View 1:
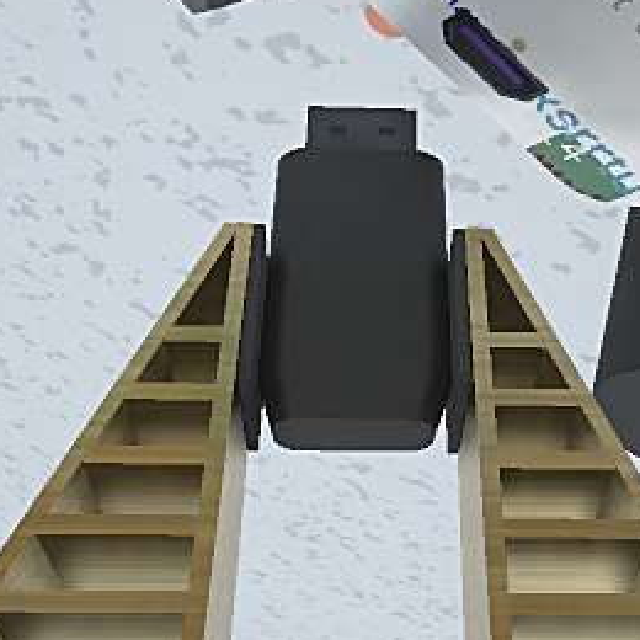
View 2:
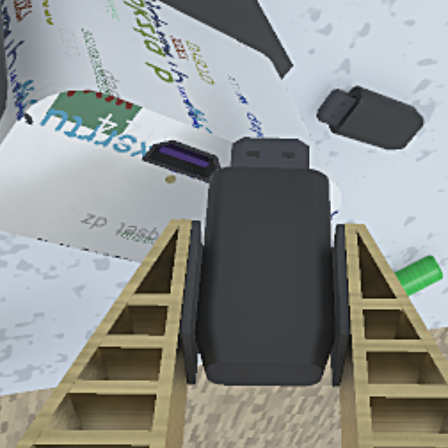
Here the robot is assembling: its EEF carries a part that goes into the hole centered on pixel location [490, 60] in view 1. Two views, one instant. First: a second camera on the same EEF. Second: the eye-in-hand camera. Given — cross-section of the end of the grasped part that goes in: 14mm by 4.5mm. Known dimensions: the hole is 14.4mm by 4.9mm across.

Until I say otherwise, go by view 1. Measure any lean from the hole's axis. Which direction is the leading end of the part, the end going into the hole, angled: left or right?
left
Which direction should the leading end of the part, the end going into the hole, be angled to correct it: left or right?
right
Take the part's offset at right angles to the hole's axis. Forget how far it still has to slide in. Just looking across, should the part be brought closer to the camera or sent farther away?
closer
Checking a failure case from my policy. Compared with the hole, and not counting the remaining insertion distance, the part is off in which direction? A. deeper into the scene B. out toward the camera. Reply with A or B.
A
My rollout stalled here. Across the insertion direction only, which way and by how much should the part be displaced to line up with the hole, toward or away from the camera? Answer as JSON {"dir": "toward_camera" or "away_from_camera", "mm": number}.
{"dir": "toward_camera", "mm": 10.9}
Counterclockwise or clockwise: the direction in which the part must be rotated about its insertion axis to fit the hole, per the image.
clockwise
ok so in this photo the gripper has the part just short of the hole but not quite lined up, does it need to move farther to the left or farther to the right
farther to the right
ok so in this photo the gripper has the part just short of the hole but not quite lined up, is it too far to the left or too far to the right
too far to the left
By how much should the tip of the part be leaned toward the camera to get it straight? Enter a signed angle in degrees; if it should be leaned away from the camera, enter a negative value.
7°
